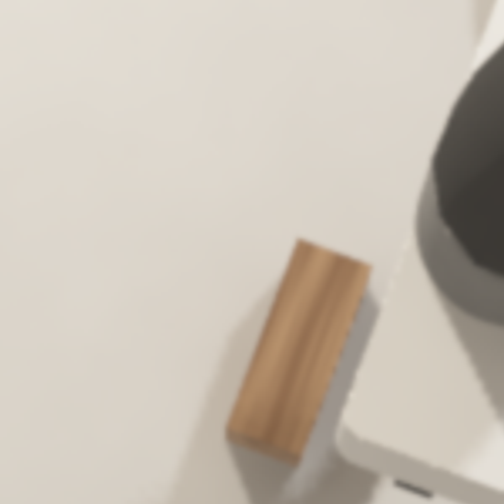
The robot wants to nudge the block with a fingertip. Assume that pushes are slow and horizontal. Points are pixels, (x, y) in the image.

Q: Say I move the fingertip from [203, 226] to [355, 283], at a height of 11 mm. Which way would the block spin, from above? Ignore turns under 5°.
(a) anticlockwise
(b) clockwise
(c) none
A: b
